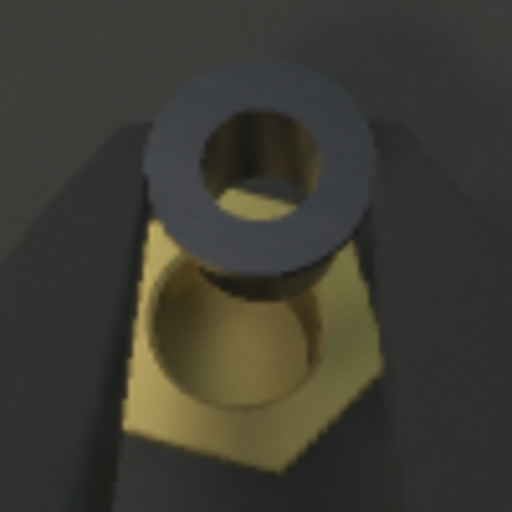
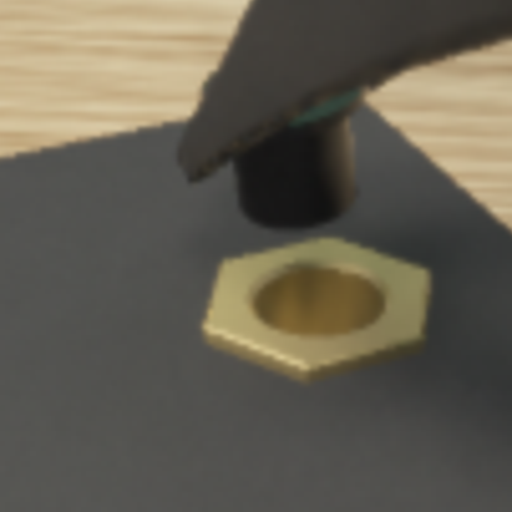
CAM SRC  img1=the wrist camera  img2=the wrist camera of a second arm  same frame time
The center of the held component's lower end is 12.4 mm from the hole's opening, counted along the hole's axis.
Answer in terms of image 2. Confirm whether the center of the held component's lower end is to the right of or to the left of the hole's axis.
Left
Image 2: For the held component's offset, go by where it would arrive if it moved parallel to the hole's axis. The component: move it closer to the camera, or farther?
Closer
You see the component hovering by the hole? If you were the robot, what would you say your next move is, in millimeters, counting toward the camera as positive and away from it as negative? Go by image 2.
+6.1 mm
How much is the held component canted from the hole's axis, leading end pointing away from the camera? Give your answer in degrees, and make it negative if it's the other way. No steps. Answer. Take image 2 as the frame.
+4
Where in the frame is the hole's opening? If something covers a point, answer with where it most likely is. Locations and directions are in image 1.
(238, 320)
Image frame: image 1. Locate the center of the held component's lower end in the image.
(264, 227)
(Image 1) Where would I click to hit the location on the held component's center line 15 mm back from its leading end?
(261, 175)
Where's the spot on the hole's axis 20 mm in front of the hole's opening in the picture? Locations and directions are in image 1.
(254, 263)
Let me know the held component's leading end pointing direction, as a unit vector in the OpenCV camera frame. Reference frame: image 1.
[0.00, 0.37, 0.93]
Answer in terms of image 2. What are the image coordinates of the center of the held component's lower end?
(297, 197)
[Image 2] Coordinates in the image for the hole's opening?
(318, 297)
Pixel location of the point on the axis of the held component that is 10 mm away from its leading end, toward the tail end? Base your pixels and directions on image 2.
(289, 134)
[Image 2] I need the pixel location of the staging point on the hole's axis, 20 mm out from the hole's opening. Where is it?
(317, 168)
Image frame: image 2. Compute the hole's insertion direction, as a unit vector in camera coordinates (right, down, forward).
[0.02, 0.86, 0.51]
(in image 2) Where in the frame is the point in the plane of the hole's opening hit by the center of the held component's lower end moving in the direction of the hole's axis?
(299, 274)
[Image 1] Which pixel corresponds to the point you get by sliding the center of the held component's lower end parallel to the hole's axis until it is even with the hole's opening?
(254, 264)
